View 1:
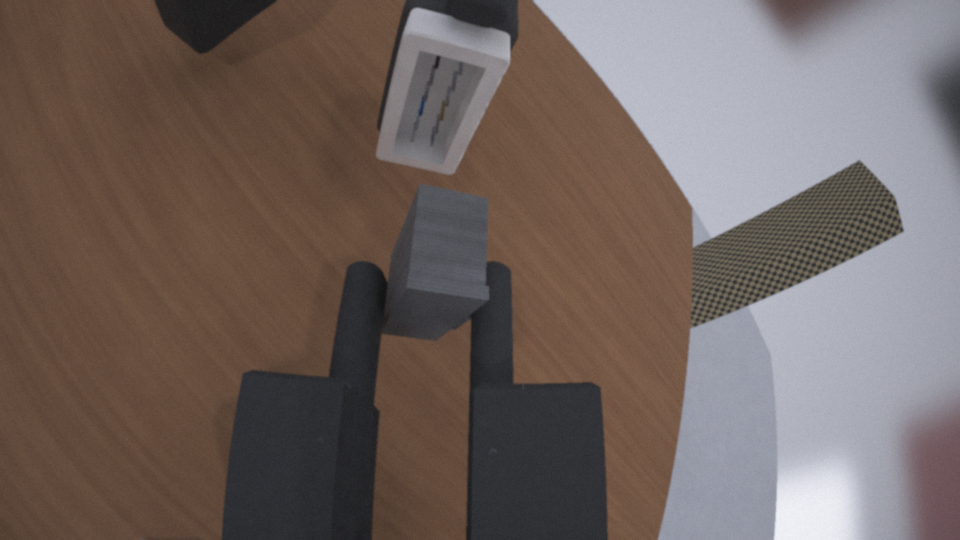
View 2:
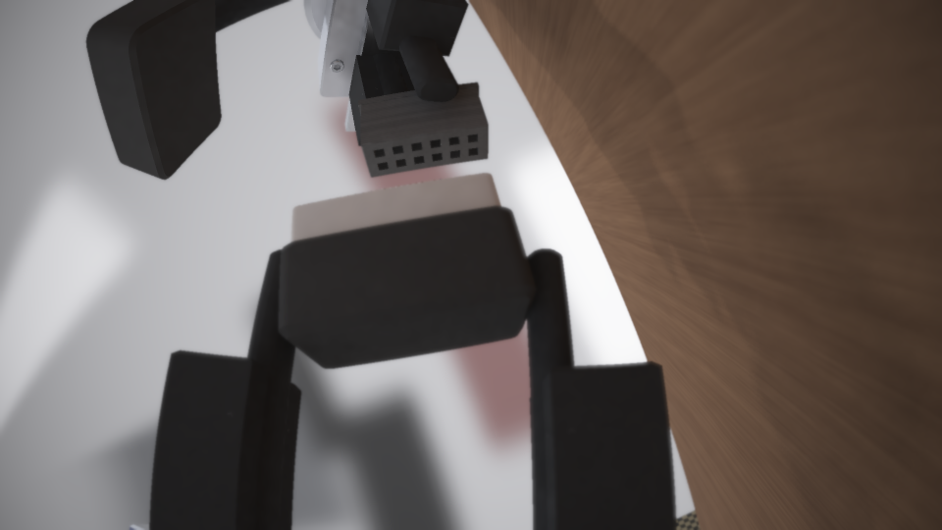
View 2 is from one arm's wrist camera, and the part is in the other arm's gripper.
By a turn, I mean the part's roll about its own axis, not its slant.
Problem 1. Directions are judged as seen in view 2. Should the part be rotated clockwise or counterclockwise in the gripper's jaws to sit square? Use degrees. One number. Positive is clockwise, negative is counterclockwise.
21.1
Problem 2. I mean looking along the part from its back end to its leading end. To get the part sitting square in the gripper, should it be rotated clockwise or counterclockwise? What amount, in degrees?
counterclockwise, 21.1 degrees
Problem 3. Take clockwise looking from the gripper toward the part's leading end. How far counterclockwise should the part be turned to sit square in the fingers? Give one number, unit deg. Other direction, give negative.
21.1
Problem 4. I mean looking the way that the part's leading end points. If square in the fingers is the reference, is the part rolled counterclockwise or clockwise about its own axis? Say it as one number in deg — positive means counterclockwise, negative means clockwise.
-21.1
